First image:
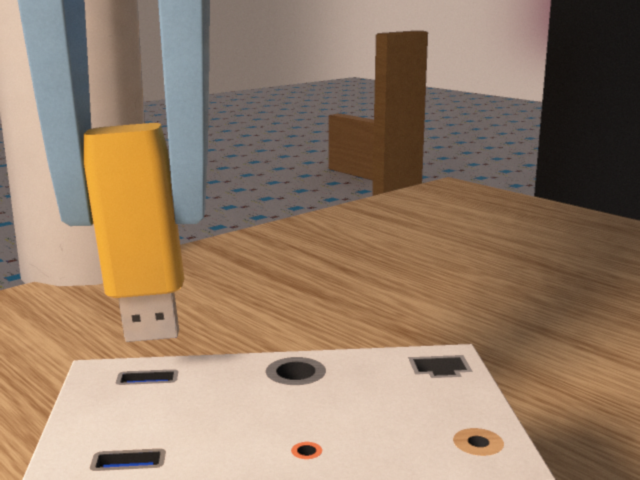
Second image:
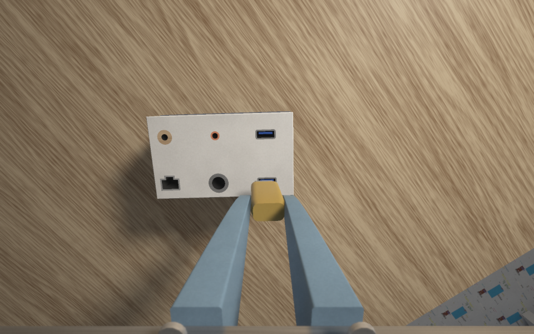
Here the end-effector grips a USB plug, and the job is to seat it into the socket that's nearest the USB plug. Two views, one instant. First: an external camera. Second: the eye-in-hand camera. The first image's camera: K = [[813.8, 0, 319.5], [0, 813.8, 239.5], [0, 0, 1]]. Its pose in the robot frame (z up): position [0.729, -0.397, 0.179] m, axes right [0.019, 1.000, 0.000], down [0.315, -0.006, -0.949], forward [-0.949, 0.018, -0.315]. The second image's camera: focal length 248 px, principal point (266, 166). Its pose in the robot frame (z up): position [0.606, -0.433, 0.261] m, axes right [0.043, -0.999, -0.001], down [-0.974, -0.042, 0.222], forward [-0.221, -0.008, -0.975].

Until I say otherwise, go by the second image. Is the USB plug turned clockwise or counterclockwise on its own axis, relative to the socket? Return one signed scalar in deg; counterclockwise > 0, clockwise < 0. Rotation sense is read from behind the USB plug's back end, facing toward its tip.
-2
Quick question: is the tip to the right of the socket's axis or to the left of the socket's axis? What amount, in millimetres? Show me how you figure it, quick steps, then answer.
Tip at (263, 183), socket at (267, 181)
Gap along the axis ≈ 11.7 mm
Pushed straight in, it lands at (263, 178)
Its miss has a component of 3.2 px left
Scale that way ≈ 1.37 px/mm
Offset = 3.2 / 1.37 = 2.3 mm
Final answer: Left, 2.3 mm
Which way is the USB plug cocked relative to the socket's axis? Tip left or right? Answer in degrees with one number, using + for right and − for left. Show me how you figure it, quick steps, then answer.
Tip at (263, 183)
30 mm back along its center line: (266, 199)
If it were straight, that would be at (262, 198)
The difference has a component of 3.5 px right
At about 1.78 px/mm, that's 3.5 / 1.78 = 2.0 mm
Its back end leans asin(2.0 / 30) = 4° that way, so its tip points left
Final answer: -4
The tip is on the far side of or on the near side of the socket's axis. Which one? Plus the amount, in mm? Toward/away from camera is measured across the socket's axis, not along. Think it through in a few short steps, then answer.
The second image: tip at (263, 183), socket at (267, 181)
The first image: tip at (152, 336), socket at (147, 377)
Let g be the gap along the axis, d the offset away from the second image's camera, and s the offset to the right in the second image
s ≈ -2.3 mm
In the second image it looks 1.1 mm out along the axis: 0.28 g + 0.96 d + 0.02 s = 1.1
In the first image it looks 9.2 mm out along the axis: 0.89 g + 0.45 d + 0.09 s = 9.2
Solving: g = 11.7 mm, d = -2.2 mm
Final answer: Near side, 2.2 mm
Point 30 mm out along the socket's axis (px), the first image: (138, 258)
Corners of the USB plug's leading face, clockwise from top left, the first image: (128, 334), (179, 329), (177, 338), (124, 342)
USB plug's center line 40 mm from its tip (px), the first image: (128, 166)
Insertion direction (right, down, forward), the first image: [0.00, 0.95, 0.32]
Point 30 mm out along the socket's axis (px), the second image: (266, 195)
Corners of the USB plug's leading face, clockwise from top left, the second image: (254, 180), (272, 180), (272, 186), (254, 186)
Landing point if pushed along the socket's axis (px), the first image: (155, 381)
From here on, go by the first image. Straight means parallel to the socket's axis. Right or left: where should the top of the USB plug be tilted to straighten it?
right
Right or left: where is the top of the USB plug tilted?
left
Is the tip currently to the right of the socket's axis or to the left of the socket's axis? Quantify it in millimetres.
Right, 1.9 mm
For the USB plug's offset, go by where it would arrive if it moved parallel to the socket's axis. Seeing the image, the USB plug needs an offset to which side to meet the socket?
The left
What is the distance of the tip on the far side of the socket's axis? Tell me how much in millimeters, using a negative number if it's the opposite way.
-2.6
